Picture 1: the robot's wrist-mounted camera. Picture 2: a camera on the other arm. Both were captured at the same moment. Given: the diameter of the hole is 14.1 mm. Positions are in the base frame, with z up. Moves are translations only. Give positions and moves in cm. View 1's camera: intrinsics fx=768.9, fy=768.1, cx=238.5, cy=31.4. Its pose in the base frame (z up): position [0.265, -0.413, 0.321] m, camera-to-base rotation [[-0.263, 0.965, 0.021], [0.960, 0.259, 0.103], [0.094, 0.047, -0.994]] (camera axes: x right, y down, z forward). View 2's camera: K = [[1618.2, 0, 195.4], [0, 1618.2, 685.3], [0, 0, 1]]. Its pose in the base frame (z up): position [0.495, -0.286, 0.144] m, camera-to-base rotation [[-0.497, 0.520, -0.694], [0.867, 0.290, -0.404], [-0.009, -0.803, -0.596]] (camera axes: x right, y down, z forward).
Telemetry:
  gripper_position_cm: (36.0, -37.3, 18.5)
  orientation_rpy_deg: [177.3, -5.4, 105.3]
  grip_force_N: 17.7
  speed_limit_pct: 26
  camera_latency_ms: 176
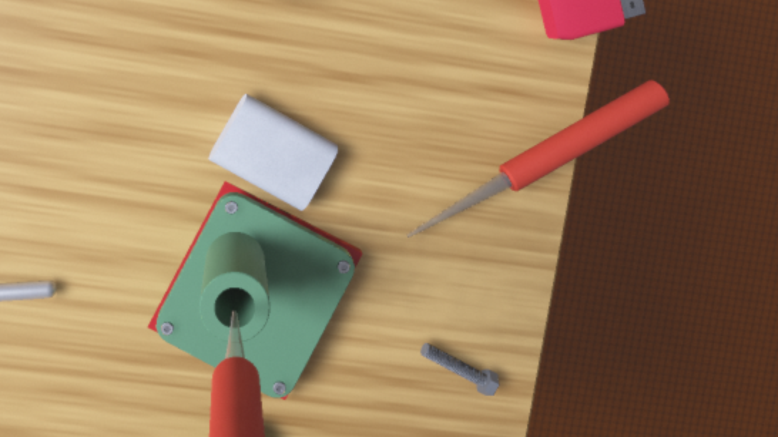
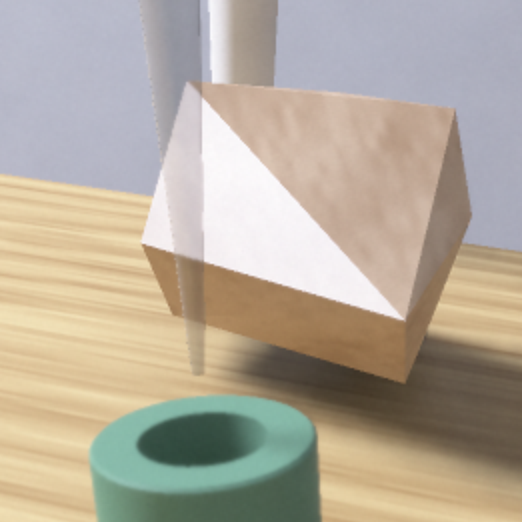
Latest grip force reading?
17.7 N

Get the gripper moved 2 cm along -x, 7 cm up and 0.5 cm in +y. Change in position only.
(-2.0, 0.5, 7.0)
